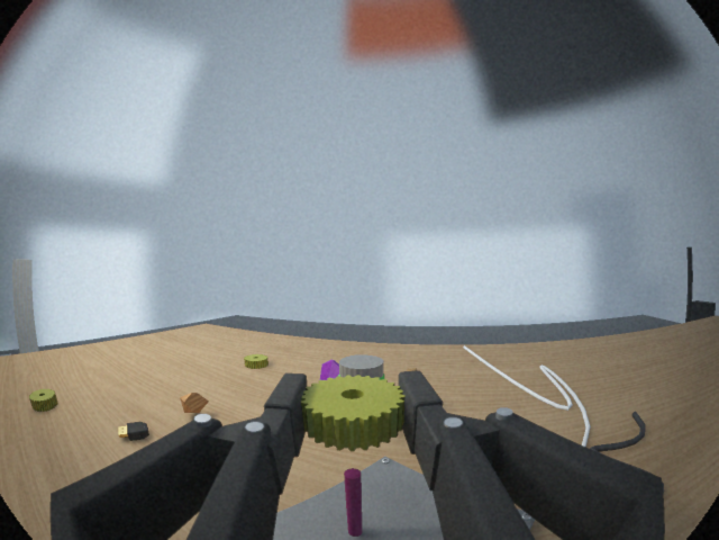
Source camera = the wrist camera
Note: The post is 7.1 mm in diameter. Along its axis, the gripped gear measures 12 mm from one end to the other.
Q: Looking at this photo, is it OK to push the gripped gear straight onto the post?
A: Not yet. Shift the gripped gear 0.9 mm left and 1.2 mm to the near side. Then push it straight on.
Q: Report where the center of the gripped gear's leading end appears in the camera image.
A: [353, 422]
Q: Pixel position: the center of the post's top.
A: [352, 473]
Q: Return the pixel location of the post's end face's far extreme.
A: [352, 468]
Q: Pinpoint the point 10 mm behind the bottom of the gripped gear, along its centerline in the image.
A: [352, 399]
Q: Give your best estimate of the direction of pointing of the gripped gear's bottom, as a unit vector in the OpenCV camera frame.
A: [0.02, 1.00, -0.02]
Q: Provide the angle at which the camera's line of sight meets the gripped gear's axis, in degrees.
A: 57.9
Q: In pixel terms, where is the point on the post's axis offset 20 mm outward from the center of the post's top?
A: [351, 437]
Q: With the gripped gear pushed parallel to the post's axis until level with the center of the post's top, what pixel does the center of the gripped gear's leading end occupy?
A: [354, 471]
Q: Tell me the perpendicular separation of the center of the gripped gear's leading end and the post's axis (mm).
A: 1.5
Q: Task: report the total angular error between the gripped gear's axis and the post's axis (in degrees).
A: 0.0
